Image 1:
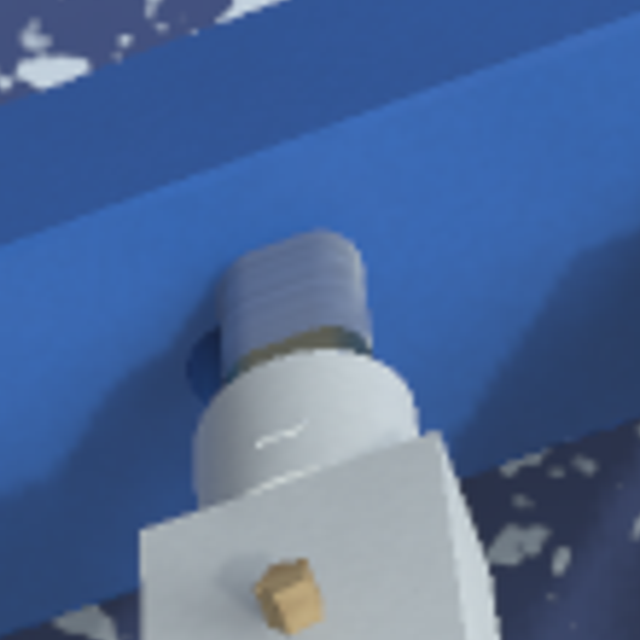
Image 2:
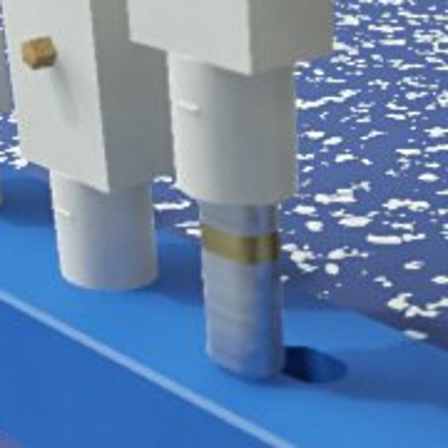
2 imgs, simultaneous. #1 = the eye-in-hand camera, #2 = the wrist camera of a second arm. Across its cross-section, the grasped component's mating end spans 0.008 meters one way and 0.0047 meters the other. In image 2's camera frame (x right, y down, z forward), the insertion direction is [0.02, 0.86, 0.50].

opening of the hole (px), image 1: (264,358)
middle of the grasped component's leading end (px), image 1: (290,278)
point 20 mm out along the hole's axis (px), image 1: (279,551)
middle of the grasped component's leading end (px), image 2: (246,361)
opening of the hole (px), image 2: (306,364)
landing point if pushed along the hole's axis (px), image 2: (247,368)
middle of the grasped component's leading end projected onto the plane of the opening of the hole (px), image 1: (289,271)
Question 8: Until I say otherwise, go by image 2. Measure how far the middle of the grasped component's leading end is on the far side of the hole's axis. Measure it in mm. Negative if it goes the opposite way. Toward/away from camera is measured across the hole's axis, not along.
-0.5
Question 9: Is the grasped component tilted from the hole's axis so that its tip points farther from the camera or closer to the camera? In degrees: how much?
0°
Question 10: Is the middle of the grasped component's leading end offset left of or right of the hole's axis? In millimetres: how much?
left, 5.3 mm
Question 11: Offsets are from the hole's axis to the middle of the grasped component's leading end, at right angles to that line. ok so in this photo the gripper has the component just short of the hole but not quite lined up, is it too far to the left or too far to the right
too far to the left
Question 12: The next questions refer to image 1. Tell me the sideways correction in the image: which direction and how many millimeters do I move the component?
Left, 1.8 mm
